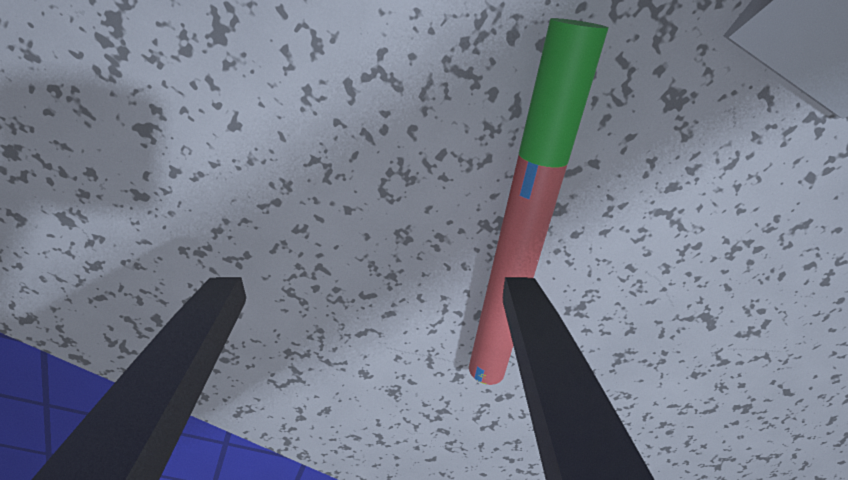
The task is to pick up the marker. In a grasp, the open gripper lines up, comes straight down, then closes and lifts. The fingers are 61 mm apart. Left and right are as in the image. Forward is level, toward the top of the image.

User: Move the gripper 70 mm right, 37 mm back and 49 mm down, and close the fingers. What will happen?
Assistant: A finger catches its edge, and pushes it aside.
